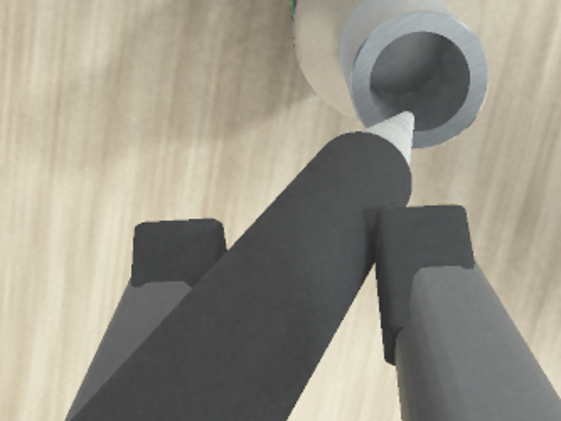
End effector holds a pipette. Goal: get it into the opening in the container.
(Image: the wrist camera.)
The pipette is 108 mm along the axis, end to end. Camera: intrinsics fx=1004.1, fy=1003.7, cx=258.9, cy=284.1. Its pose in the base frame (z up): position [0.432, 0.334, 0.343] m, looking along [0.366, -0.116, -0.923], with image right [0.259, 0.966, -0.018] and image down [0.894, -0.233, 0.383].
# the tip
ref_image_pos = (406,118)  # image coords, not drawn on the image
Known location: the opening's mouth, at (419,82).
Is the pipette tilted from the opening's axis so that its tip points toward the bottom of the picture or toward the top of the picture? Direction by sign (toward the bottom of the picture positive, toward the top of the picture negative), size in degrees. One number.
-2
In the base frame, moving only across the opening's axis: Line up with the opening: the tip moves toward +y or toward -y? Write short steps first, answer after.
Move to the right ≈ 3.8 mm, along [0.26, 0.97, 0.00]
Move toward the bottom of the picture ≈ -2.4 mm, along [0.97, -0.26, 0.00]
y: 3.8 × 0.97 + -2.4 × -0.26 = 4.3 mm
Final answer: +y
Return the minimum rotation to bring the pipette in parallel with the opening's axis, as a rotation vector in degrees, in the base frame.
[-17, 3, 0]
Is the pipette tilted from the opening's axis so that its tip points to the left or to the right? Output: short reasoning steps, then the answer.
Tip at (406,118)
50 mm back along its center line: (323,233)
If it were straight, that would be at (462,227)
The difference has a component of 135.7 px to the left
At about 9.34 px/mm, that's 135.7 / 9.34 = 14.5 mm
Its tail end leans asin(14.5 / 50) = 17° that way, so its tip points to the right
Final answer: right
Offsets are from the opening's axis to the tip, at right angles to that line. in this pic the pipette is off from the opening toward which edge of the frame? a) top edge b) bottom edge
b
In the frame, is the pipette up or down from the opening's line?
It's down from the line in the frame.
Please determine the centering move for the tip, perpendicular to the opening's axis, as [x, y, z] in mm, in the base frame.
[-1.4, 4.3, 0.0]
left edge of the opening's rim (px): (369,82)
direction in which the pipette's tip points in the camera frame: [0.31, -0.39, 0.87]
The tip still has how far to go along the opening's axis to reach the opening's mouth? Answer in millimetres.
Can't tell exactly when looking along the axis: roughly 9 to 27 mm. A look from the side would help.
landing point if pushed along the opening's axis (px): (395,96)
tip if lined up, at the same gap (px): (433,103)
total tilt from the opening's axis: 17 deg
